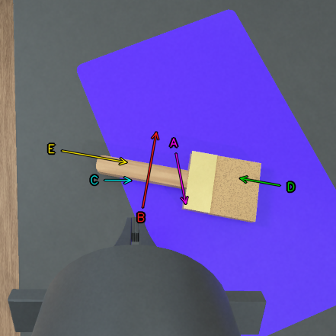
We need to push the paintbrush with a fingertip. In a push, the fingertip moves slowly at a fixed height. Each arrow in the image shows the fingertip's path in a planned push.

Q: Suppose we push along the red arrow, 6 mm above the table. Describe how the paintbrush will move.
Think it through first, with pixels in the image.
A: The push goes from [142, 207] to [156, 132].
In the image, it goes mostly up.
The center of mass is at [194, 181].
The push's line passes left of the center of mass.
Pushing up, left of the center of mass, turns it clockwise.
Answer: It slides, and turns clockwise by about 35° (seen from above).
